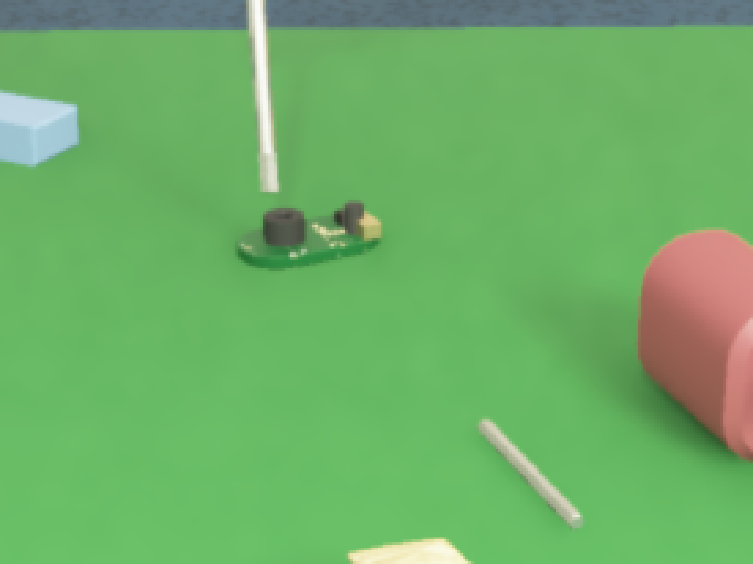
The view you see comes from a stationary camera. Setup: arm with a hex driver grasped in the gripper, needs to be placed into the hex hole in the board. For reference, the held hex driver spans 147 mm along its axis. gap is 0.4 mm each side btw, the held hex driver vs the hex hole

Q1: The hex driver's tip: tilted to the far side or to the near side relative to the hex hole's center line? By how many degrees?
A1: near side, 13 degrees

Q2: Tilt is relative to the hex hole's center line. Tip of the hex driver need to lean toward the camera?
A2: No

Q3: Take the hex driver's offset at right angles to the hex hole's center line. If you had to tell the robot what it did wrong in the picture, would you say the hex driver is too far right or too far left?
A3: I'd say it's too far left.

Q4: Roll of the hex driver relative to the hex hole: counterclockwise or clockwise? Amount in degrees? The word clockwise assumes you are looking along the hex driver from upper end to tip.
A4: Hard to tell from this view: somewhere between 51 degrees clockwise and 19 degrees counterclockwise. I'd look again from closer, or from another side.

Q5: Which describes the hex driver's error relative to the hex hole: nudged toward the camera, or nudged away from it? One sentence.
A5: It's nudged toward the camera.

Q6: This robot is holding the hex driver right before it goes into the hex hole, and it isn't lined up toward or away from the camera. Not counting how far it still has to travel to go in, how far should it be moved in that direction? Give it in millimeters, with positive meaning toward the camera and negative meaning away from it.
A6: -5.0 mm

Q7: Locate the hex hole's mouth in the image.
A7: x=283, y=215

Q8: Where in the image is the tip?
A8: x=269, y=192

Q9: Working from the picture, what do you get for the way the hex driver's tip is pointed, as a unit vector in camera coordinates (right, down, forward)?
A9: [0.08, 0.95, 0.30]

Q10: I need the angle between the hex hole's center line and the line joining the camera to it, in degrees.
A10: 69 degrees

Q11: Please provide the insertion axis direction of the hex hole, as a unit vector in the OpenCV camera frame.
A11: [0.04, 0.86, 0.51]

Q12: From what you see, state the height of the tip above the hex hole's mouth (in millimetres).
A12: 8.3 mm

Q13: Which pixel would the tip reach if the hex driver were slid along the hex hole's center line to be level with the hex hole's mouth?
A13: x=270, y=222
